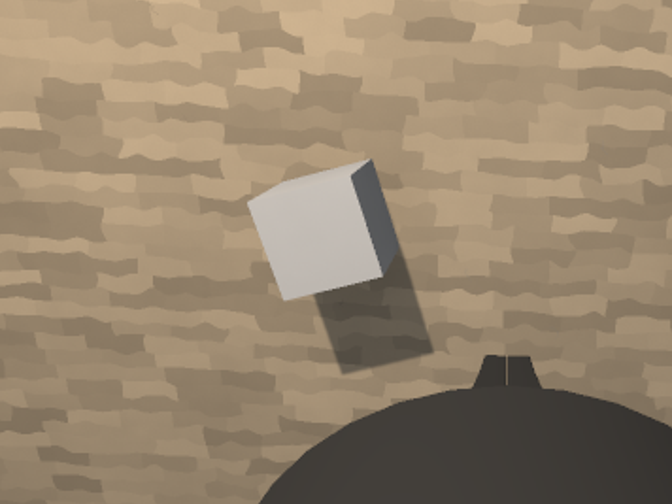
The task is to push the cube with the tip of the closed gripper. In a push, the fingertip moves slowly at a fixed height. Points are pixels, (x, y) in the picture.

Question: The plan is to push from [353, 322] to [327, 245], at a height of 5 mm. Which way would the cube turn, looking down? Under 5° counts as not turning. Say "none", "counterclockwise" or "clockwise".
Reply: clockwise
